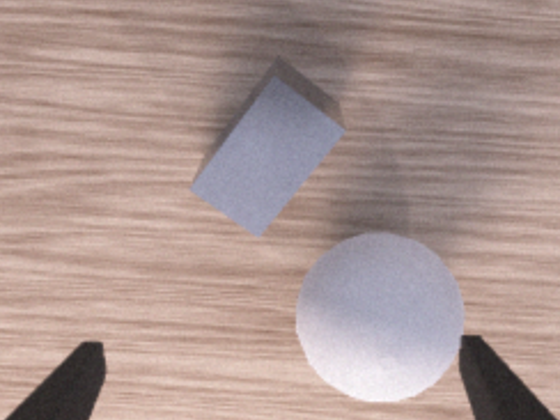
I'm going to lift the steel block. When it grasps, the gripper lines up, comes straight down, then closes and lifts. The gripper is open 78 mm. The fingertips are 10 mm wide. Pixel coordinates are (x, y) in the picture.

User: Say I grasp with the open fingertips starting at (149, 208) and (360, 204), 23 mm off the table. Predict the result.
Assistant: It slips out as the fingers close.
